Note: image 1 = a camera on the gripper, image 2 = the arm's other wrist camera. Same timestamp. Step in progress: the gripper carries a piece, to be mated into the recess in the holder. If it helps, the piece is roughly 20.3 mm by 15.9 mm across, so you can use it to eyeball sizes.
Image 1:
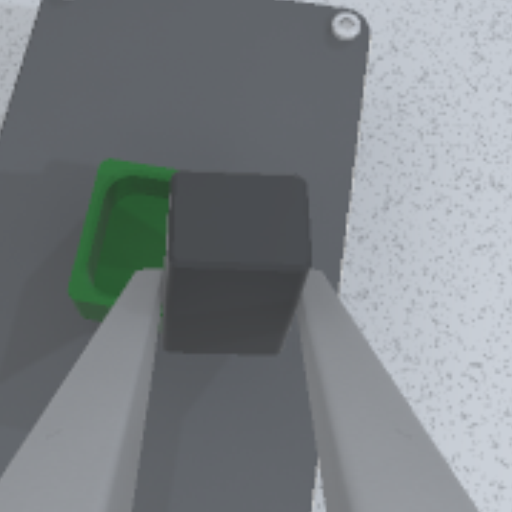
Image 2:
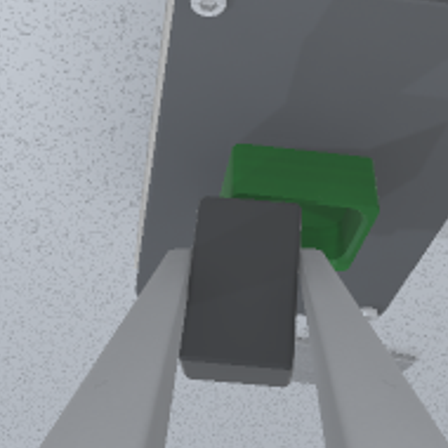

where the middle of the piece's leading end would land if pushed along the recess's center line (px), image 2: [250, 198]
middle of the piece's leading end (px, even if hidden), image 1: [222, 310]
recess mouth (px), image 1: [169, 239]
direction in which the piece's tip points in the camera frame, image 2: [0.09, -0.86, 0.51]
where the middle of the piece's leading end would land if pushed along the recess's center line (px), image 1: [222, 316]
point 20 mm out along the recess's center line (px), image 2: [298, 319]
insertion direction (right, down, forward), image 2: [0.00, -0.76, 0.65]
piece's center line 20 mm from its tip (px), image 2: [241, 311]
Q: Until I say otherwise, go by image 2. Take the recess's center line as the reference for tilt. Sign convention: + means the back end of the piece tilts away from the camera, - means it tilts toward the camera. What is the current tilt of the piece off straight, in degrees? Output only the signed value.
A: +9.7
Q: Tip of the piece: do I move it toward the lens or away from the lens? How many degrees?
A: Away from the lens, 9.7°
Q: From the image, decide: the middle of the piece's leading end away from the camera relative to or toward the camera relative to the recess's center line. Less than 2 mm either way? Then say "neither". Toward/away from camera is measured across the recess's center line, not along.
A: toward
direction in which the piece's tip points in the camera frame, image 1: [-0.09, 0.59, 0.80]
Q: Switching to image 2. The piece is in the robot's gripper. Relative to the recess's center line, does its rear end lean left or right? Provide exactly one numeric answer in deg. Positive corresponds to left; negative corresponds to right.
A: +5.4
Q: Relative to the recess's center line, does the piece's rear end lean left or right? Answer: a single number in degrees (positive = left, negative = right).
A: +5.4
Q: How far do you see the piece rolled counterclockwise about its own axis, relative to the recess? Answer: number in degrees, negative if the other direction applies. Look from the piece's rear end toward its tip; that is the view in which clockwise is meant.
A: +9.9
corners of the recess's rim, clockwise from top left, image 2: [241, 199], [369, 212], [340, 266], [224, 256]
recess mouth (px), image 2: [294, 235]
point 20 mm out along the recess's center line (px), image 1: [162, 199]
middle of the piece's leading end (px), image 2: [250, 214]
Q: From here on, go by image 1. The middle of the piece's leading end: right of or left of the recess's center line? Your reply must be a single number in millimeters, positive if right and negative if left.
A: +8
